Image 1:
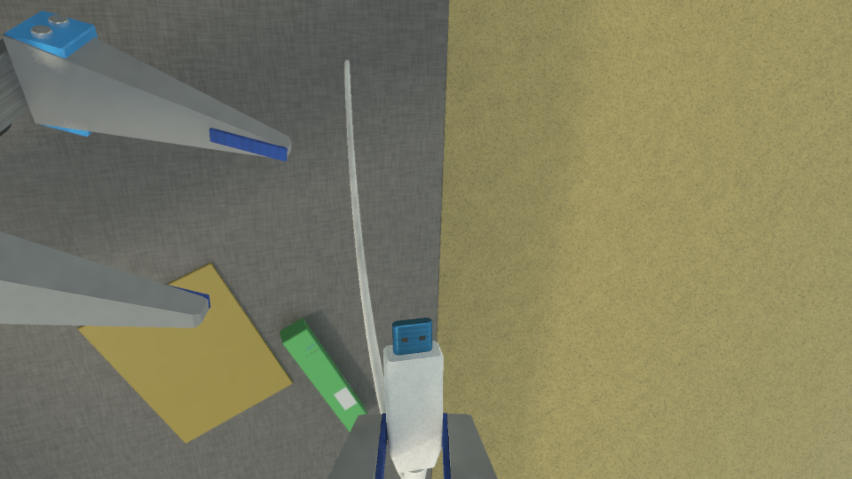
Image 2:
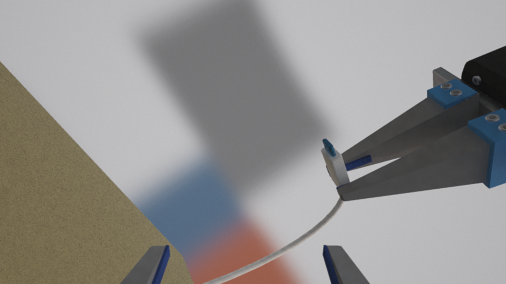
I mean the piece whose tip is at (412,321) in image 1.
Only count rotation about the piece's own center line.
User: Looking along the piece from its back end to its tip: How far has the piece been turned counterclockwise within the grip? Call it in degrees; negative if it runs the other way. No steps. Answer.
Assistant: -11
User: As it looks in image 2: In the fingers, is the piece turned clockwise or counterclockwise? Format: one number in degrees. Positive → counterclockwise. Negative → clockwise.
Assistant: 11
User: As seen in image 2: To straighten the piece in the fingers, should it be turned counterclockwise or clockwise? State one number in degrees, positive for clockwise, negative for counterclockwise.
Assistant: 11
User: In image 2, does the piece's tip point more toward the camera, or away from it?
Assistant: toward
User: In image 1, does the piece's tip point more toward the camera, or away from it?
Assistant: toward
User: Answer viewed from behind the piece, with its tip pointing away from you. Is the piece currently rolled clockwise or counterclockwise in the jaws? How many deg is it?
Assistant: 11 degrees clockwise
